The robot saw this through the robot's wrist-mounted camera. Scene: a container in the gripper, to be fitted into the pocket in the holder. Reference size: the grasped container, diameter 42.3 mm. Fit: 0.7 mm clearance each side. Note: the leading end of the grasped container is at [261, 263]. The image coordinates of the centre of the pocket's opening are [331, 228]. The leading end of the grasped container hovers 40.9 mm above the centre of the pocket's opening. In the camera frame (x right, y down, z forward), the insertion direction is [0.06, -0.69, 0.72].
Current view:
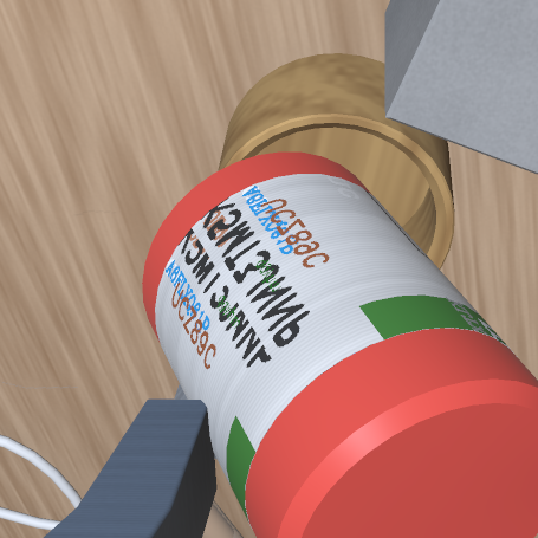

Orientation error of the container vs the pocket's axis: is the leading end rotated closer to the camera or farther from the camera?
Farther
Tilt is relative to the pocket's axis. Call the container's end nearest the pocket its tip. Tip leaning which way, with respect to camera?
Away from the camera.
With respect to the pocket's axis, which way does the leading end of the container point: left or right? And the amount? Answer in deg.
25° left
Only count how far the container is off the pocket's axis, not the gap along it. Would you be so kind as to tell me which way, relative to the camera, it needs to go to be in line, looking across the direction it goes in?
Away from the camera
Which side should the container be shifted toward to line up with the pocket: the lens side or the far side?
the far side
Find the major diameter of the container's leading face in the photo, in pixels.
229
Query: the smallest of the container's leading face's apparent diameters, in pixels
180
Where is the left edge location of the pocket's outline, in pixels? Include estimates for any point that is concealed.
[227, 217]
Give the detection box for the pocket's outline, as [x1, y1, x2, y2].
[227, 132, 435, 311]
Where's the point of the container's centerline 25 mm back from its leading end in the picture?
[320, 350]
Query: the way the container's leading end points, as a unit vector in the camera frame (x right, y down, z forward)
[-0.37, -0.63, 0.68]
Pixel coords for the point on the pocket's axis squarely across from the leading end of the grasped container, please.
[323, 354]
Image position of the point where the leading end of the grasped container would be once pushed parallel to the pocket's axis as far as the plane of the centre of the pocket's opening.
[279, 142]
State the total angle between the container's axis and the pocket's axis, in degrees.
26
